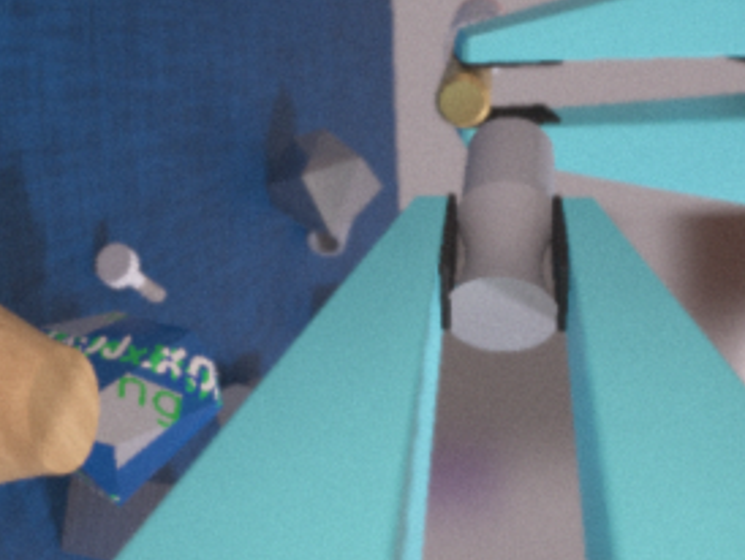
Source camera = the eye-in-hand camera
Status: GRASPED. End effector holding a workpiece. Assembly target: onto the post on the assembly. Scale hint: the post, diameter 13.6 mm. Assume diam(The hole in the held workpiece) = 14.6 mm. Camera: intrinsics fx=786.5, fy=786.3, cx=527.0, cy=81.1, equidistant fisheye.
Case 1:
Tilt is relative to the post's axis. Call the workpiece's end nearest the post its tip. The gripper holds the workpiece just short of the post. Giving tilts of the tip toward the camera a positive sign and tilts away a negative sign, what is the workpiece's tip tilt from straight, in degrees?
+19.9°
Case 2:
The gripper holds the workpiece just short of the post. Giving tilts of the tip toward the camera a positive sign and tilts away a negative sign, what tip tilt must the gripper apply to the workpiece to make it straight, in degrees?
-19.9°
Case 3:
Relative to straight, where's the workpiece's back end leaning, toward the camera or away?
It's leaning away from the camera.
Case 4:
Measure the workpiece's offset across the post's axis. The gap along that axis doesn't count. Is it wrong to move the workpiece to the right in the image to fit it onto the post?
Yes
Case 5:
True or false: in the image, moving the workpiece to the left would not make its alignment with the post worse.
True
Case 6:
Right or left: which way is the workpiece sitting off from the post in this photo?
right
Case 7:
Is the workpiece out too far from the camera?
Yes
